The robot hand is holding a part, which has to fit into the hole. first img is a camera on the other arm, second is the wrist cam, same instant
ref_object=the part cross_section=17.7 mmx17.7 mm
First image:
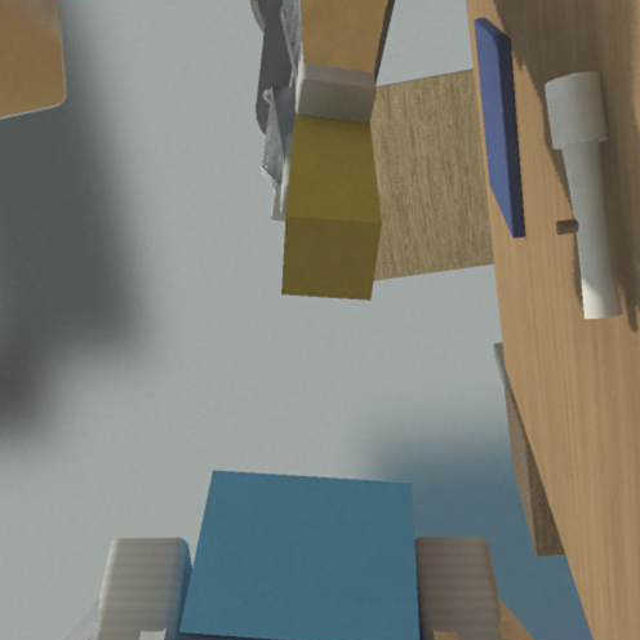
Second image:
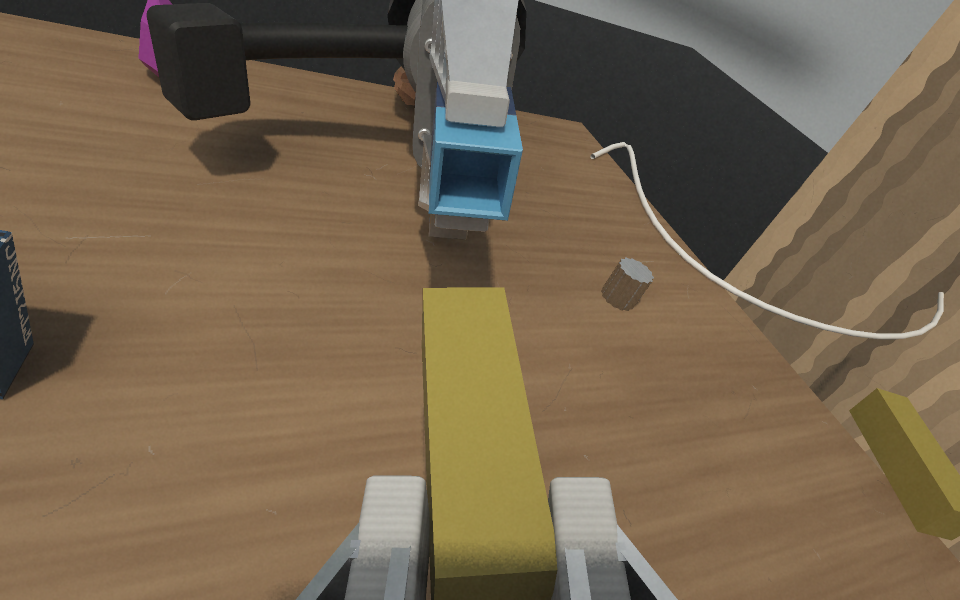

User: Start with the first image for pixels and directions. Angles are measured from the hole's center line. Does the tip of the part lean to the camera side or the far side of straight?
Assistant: It leans to the camera side, by 3°.

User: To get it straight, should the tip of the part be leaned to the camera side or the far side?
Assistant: Lean it 3° to the far side.

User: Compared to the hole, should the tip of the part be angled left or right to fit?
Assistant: Left.

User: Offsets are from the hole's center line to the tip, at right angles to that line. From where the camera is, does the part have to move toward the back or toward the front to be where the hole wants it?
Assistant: back

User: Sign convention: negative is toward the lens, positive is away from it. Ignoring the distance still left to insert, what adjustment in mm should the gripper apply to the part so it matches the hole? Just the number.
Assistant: 5
